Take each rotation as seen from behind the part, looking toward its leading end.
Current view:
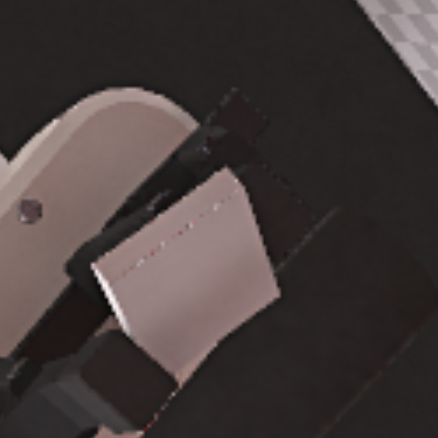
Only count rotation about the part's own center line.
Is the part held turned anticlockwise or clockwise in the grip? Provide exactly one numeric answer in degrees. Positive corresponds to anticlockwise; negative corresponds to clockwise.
15

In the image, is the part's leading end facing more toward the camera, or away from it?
toward

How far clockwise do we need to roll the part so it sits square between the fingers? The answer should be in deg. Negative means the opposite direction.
15
